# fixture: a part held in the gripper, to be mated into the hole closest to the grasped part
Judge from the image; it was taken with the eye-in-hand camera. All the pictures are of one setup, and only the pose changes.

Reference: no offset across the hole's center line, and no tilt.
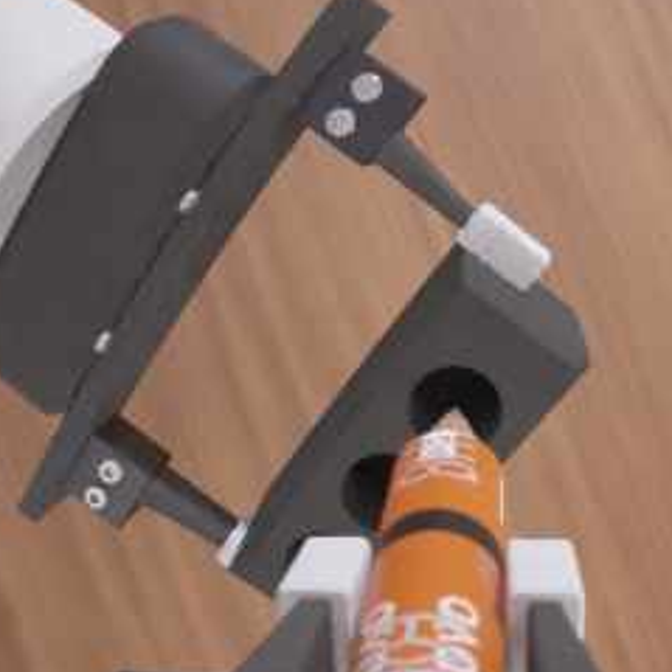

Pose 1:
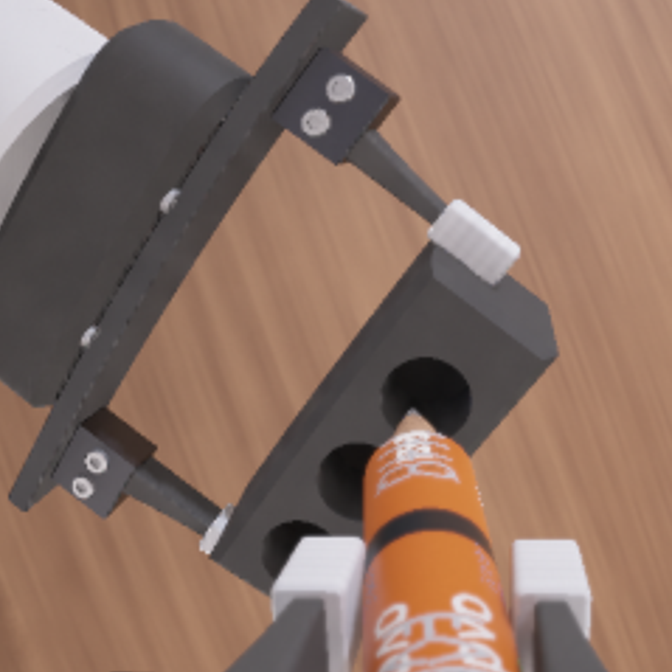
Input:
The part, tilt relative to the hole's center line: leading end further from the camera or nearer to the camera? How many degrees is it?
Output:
2° further
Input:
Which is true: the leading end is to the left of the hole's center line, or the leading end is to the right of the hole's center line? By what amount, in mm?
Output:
2 mm left
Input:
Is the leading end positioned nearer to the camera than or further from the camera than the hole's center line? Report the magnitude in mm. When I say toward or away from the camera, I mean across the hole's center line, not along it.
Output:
1 mm further
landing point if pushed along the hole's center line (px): (414, 401)
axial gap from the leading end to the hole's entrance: 6 mm
